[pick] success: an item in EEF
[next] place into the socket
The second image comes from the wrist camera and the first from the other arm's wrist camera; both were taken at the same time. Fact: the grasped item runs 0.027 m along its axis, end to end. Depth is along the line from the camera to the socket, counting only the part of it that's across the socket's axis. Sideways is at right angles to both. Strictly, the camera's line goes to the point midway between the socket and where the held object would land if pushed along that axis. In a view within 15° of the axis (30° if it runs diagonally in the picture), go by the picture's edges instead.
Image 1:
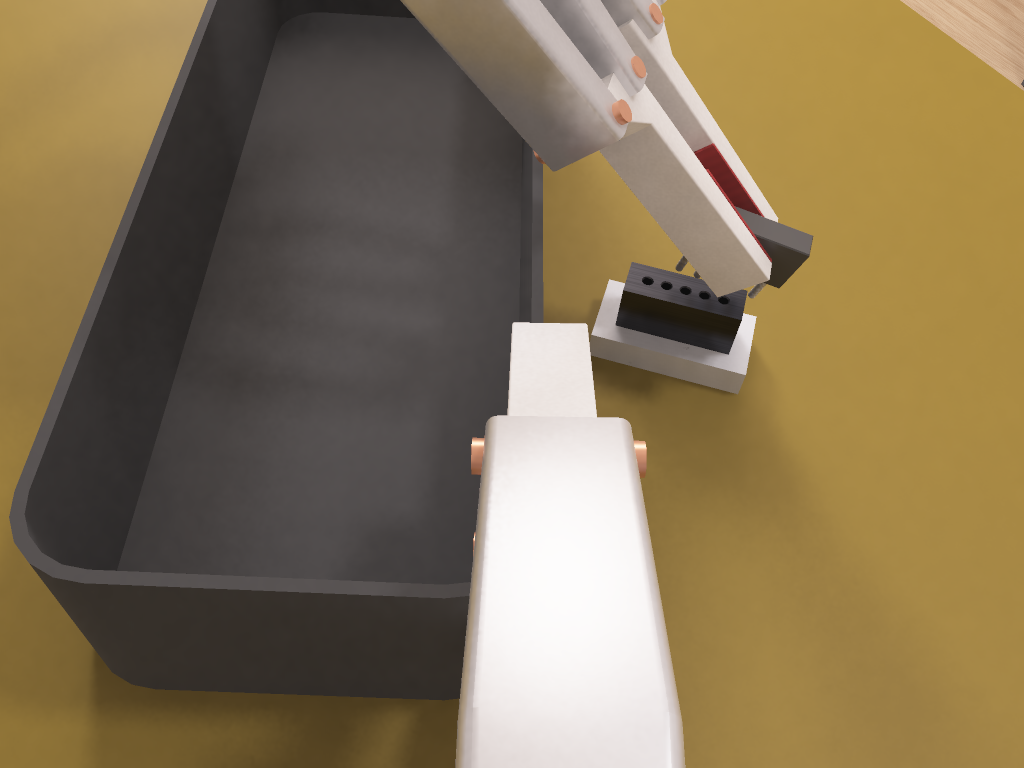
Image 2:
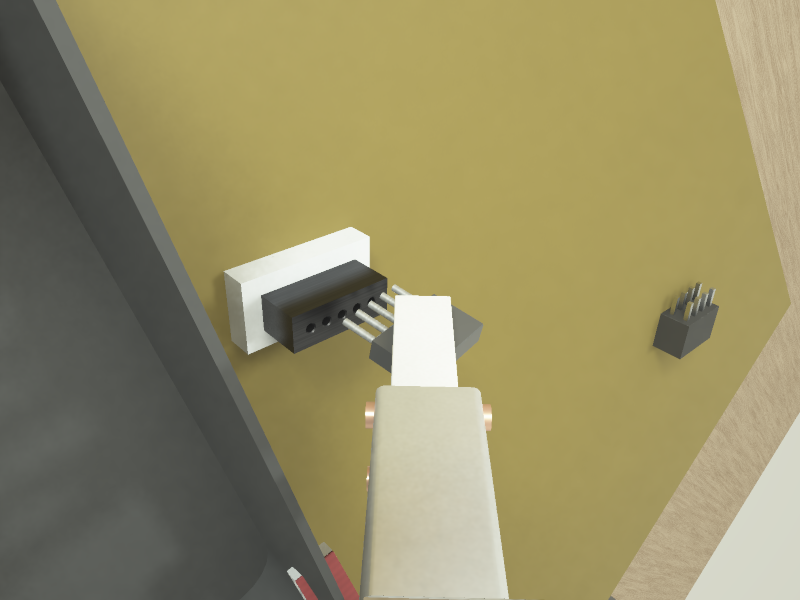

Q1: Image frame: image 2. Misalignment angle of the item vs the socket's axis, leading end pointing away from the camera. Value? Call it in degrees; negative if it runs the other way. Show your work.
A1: Leading end at [370, 303]
10 mm back along its center line: [399, 322]
If it were straight, that would be at [395, 319]
The difference has a component of 6.7 px away from the camera
At about 2.4 px/mm, that's 6.7 / 2.4 = 2.8 mm
Its rear end leans asin(2.8 / 10) = 16° that way, so its leading end points toward the camera
So: -16
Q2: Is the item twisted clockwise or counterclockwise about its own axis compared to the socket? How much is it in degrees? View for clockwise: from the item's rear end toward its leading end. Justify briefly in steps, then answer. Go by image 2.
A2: Across its leading end, its midline runs from [342, 323] to [395, 286]
Matched to the socket, that would run from [342, 322] to [395, 286]
So it's rolled about 1° counterclockwise
So: 1° counterclockwise
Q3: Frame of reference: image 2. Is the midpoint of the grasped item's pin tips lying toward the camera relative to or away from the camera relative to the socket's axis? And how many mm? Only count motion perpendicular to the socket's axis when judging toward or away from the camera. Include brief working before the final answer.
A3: Image 2: leading end at [370, 303], socket at [342, 314]
Image 1: leading end at [715, 281], socket at [685, 290]
Let g be the gap along the axis, d the offset away from image 2's camera, and s the offset downward in image 2
s ≈ -6.4 mm
In image 2 it looks 4.5 mm out along the axis: 0.74 g + 0.67 d + 0.02 s = 4.5
In image 1 it looks 4.2 mm out along the axis: 0.71 g - 0.48 d - 0.51 s = 4.2
Solving: g = 3.4 mm, d = 3.1 mm
So: 3.1 mm away
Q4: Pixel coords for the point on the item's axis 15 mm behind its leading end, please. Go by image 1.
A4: [738, 252]
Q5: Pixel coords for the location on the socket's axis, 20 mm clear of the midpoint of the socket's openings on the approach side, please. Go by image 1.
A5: [702, 234]
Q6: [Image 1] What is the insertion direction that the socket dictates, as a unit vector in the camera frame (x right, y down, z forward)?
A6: [-0.06, 0.61, 0.79]
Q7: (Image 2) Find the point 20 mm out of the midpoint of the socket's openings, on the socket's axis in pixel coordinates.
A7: [392, 348]
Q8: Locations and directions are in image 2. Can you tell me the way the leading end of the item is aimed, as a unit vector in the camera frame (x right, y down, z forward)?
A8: [-0.78, -0.49, 0.39]
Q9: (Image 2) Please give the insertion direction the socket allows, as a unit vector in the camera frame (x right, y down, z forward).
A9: [-0.66, -0.40, 0.63]
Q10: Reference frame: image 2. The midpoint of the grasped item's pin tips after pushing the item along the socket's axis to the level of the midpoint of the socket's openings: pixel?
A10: [362, 298]
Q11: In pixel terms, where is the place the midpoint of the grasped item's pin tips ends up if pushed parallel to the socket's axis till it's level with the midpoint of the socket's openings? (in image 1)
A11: [712, 290]
